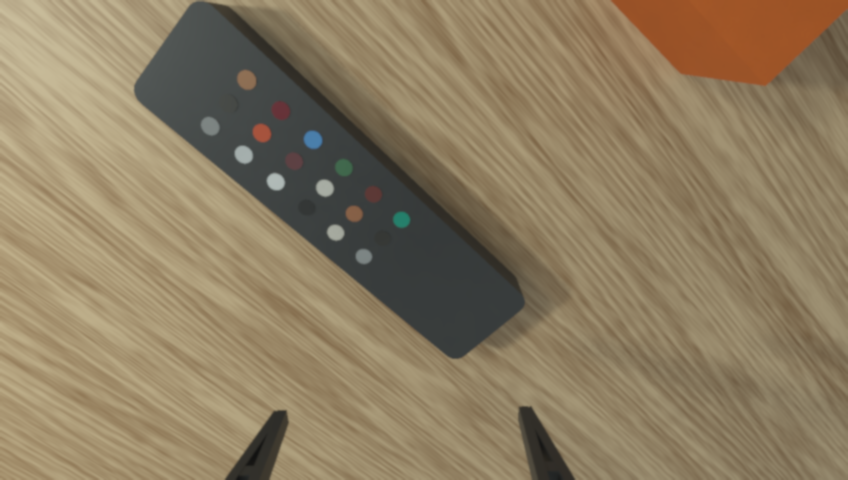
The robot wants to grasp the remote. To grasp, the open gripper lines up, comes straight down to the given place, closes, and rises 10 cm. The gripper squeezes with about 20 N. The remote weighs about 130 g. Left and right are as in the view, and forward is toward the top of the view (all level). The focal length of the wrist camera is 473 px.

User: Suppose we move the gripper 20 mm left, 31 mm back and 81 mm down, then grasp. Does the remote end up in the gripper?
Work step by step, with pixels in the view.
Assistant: Open fingertips: [298, 345] and [445, 342]
Their height above the table: 7 mm
Way in: a finger hits the remote at [446, 351].
Answer: No.
